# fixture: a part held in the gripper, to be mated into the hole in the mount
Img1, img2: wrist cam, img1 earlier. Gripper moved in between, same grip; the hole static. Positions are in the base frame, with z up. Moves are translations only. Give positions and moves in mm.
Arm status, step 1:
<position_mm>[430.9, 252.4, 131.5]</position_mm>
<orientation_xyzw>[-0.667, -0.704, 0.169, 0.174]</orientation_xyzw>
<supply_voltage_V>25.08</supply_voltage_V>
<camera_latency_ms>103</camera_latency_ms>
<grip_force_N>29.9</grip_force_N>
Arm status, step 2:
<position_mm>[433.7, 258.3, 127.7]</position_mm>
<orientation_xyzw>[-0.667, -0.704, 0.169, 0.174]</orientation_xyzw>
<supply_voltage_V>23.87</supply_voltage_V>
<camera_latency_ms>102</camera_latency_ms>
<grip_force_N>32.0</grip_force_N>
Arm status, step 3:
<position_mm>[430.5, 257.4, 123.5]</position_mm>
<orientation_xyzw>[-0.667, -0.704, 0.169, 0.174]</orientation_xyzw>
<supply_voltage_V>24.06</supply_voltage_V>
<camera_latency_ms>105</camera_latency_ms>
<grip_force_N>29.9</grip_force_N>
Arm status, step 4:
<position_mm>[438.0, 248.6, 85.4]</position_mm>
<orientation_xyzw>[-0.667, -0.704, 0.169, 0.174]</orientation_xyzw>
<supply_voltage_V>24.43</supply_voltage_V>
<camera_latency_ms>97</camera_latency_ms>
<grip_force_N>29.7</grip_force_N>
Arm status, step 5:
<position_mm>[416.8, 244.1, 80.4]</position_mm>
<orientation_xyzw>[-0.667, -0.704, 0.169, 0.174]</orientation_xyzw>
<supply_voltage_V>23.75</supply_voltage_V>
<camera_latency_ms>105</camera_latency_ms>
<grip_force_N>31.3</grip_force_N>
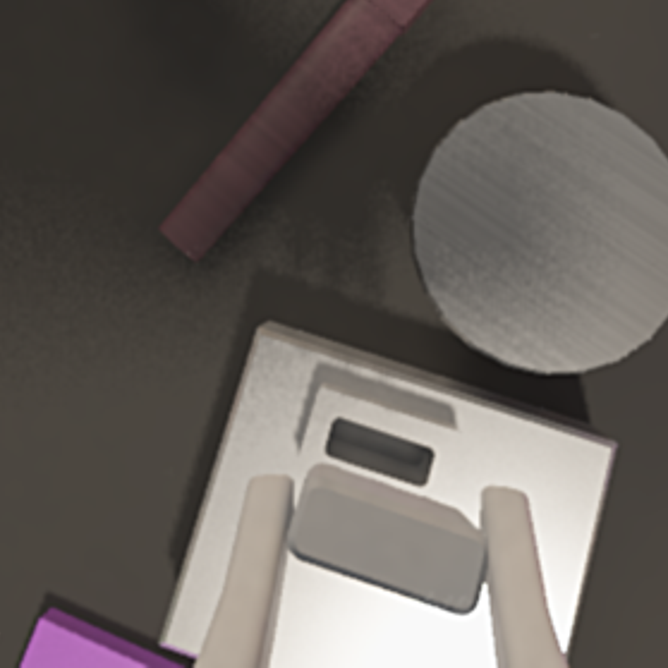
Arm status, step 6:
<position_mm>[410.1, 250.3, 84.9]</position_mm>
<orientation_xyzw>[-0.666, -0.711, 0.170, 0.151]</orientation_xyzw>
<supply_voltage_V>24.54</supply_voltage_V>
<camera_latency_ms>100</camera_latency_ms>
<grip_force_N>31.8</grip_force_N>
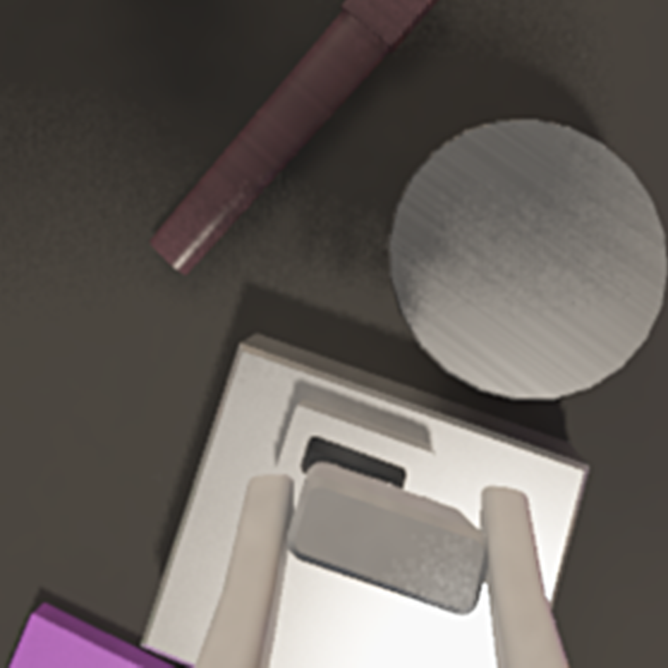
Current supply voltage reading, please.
24.54 V

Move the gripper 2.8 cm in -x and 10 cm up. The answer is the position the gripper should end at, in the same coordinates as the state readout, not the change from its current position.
[382.1, 250.3, 184.9]
